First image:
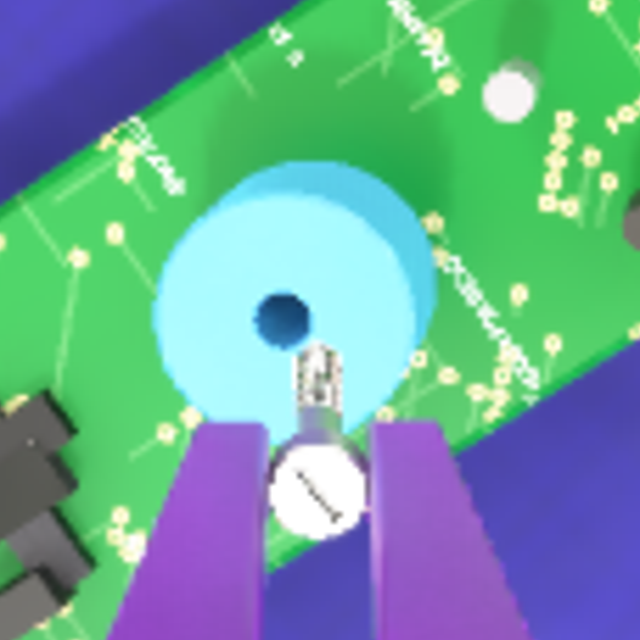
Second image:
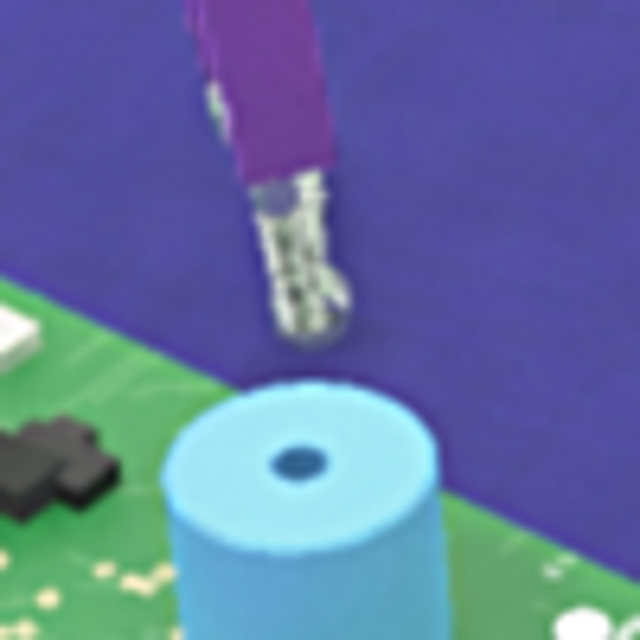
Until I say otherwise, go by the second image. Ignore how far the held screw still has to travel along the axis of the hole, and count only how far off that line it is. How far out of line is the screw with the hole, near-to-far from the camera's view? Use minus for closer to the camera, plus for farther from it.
-5 mm
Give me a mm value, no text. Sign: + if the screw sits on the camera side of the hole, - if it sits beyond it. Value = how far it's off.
5
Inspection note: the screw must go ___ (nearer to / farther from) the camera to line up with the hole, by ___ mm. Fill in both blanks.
Farther from, 5 mm
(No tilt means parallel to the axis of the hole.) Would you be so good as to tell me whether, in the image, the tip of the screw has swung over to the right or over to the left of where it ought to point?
It has swung 4.8° over to the right.
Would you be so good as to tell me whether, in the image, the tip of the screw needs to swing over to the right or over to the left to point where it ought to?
It needs to swing 4.8° over to the left.
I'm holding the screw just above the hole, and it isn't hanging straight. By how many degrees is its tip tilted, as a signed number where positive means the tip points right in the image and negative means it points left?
4.8°
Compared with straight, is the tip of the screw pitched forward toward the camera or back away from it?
The tip is pitched back away from the camera.
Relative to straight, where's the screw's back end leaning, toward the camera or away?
It's leaning toward the camera.
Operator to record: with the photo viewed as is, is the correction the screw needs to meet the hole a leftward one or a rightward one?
Leftward
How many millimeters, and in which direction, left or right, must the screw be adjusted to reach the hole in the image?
1 mm, left
